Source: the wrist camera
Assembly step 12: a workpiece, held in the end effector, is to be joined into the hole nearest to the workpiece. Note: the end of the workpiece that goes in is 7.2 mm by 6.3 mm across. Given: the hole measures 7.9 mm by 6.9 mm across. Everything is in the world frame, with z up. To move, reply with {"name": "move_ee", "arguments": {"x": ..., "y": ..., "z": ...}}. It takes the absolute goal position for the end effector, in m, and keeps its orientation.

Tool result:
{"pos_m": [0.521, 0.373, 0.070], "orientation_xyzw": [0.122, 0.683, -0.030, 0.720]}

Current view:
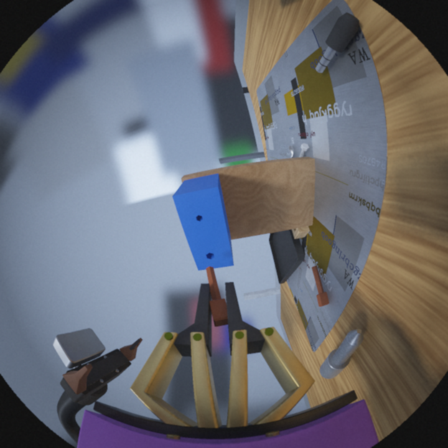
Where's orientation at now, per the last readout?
[0.122, 0.683, -0.030, 0.720]
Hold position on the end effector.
{"name": "move_ee", "arguments": {"x": 0.521, "y": 0.373, "z": 0.070}}
